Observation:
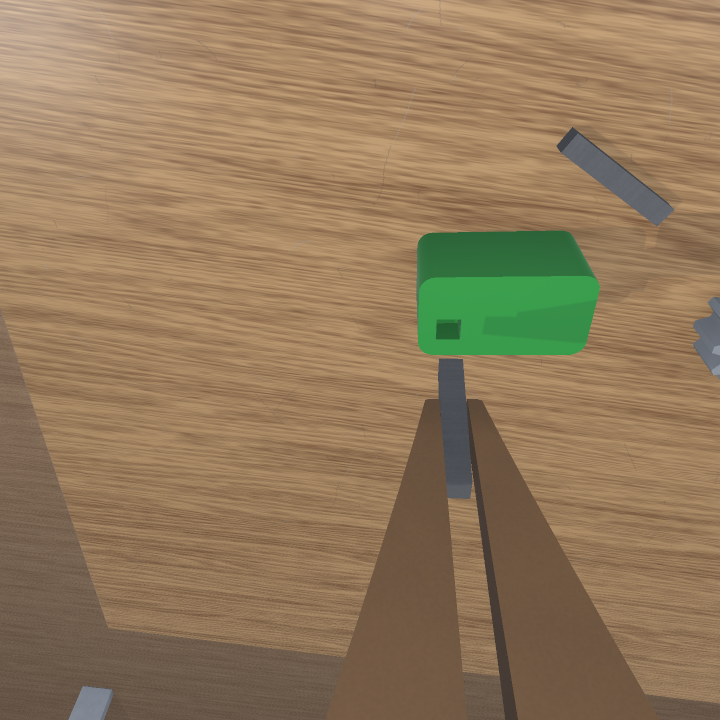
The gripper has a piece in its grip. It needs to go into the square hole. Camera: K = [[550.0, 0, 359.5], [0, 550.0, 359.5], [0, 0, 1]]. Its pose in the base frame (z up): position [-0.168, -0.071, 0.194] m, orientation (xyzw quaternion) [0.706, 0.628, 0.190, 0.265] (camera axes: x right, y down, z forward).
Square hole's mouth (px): [448, 329]
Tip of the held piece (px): [450, 367]
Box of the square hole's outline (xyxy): [435, 319, 461, 339]
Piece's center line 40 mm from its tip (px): [455, 472]
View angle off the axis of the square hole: 35 degrees
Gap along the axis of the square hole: 0.0228 m
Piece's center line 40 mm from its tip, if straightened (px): [460, 463]
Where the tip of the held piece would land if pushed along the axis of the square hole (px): [446, 326]
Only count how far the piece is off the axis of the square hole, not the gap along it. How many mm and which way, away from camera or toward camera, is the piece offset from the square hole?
1.5 mm toward the camera.
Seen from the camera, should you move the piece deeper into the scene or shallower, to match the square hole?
Deeper
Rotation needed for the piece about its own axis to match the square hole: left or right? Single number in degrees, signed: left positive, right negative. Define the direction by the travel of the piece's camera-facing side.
0
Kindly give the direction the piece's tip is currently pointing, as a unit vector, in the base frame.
[-0.09, 0.03, -1.00]
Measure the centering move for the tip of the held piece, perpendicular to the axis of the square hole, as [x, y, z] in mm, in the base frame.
[1.5, 0.7, 0.0]
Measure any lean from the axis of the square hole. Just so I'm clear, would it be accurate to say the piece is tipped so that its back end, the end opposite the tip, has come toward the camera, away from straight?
No
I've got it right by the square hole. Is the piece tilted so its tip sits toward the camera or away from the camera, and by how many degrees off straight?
Tip toward the camera, 5°
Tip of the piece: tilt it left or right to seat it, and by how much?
Left by 2°
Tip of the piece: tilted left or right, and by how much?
Right by 2°
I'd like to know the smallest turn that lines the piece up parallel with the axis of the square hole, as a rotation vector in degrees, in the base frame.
[-2, -5, 0]
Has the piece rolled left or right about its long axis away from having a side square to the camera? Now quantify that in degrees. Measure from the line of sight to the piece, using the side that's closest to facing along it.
Right, 5 degrees
